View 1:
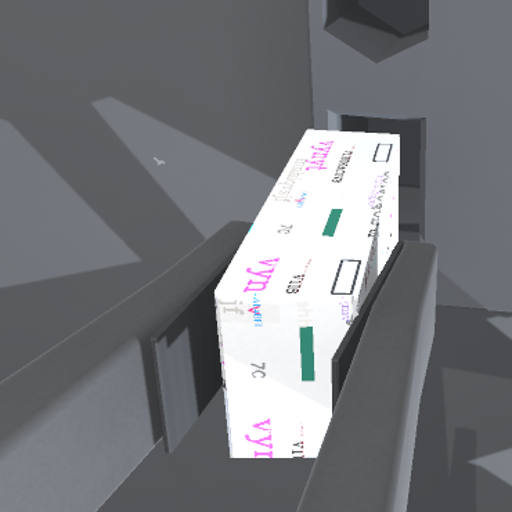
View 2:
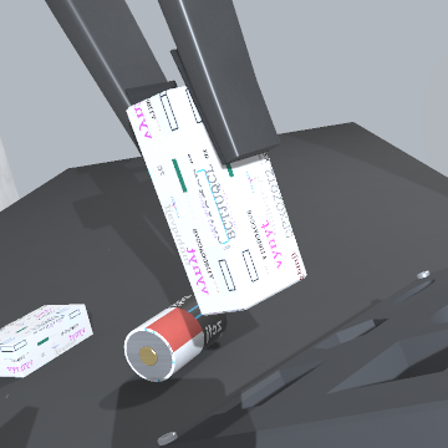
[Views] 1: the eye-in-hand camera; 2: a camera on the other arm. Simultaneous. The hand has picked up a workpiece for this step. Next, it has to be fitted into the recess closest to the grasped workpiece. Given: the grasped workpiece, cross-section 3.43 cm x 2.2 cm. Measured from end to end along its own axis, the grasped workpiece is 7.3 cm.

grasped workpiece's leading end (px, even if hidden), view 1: (354, 193)
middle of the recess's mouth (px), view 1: (377, 177)
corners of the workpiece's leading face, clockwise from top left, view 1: (311, 131), (396, 136), (394, 250), (315, 247)
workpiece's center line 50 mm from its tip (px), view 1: (316, 305)
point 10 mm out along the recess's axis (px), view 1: (369, 191)
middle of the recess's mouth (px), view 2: (270, 386)
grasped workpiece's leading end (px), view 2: (256, 296)
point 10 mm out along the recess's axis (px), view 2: (259, 361)
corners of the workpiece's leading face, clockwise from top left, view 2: (205, 315), (265, 284), (304, 278), (245, 310)
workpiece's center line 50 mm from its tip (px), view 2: (208, 158)
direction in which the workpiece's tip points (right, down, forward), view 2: [0.30, 0.91, 0.29]
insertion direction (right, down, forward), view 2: [0.38, 0.90, 0.20]
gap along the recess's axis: 3.12 cm
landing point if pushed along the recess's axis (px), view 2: (290, 374)
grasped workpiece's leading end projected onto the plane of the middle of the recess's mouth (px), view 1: (383, 148)

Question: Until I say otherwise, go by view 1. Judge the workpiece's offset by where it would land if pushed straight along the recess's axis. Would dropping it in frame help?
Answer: Yes

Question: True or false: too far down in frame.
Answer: False

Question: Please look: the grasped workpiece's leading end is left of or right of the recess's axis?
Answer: right

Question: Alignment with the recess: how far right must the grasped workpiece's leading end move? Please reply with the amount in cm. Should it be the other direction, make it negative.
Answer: -0.27

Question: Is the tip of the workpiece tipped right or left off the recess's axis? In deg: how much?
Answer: left, 7°

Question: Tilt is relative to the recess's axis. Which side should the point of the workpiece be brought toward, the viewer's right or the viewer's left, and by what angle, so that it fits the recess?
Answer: The viewer's right, 7°

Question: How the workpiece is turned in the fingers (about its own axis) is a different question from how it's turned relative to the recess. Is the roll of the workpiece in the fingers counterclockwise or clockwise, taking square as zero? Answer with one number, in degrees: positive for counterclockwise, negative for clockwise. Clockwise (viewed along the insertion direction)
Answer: 0

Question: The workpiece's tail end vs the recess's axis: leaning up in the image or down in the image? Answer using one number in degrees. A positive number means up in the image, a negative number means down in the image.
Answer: -1

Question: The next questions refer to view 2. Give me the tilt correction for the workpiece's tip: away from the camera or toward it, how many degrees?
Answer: Toward the camera, 6°
